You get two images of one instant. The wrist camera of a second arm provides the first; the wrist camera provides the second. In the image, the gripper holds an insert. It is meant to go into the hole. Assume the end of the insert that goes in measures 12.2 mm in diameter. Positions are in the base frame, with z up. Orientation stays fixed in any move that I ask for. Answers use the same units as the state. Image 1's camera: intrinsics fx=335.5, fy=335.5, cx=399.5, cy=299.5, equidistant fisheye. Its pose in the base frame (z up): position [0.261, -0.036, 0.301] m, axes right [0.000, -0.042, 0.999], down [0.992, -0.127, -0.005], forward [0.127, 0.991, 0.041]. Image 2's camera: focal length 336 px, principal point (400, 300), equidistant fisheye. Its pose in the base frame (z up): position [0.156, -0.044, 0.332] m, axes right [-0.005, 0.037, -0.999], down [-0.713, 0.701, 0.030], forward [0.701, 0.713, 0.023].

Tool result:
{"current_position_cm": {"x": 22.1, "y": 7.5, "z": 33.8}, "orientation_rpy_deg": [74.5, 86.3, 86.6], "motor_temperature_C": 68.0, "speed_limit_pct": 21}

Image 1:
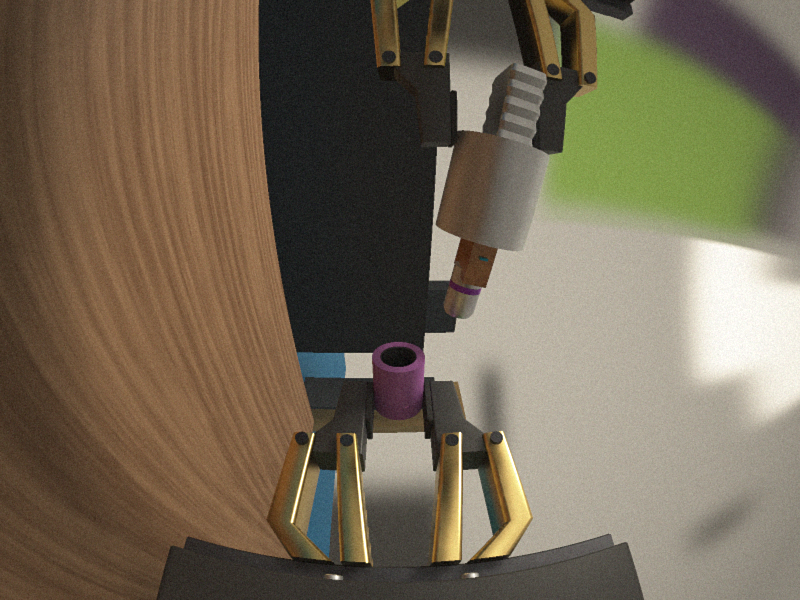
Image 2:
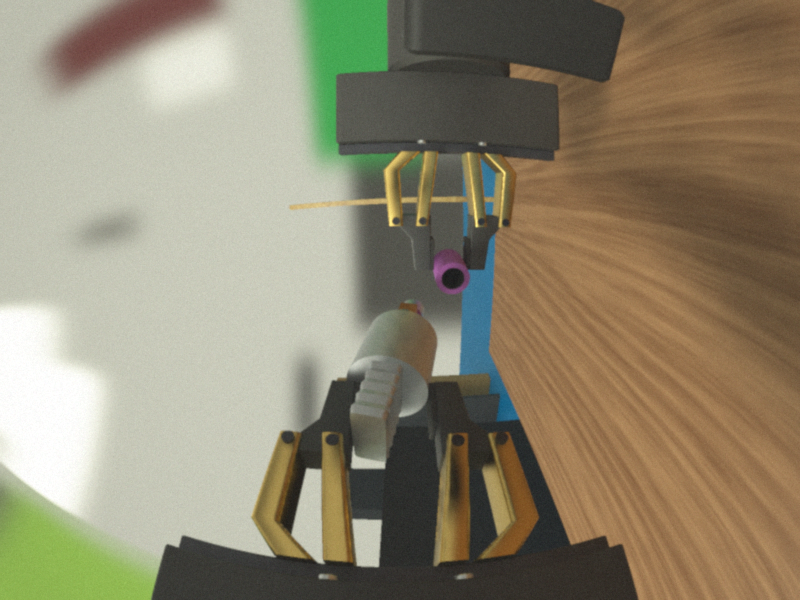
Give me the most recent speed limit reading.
21%
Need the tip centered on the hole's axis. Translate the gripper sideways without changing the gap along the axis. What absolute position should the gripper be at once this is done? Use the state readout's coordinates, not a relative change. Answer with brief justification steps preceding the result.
Now at {"x": 22.1, "y": 7.5, "z": 33.8}
Move by {"x": 0.4, "y": -1.0, "z": -2.3}
x: 22.1 + 0.4 = 22.5
y: 7.5 - 1.0 = 6.5
z: 33.8 - 2.3 = 31.5
=> {"x": 22.5, "y": 6.5, "z": 31.5}
